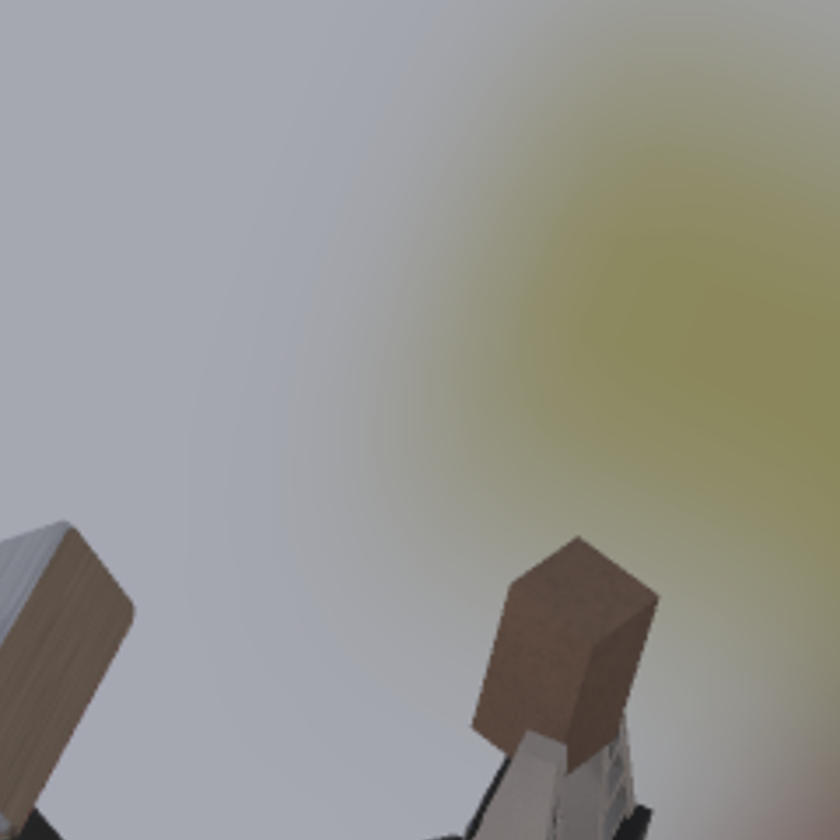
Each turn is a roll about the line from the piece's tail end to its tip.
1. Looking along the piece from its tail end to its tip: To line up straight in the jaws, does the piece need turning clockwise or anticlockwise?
Clockwise
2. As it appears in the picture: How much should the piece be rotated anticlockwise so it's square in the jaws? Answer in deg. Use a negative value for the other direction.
20
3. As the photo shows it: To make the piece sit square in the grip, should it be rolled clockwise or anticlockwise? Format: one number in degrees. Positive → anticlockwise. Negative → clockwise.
20
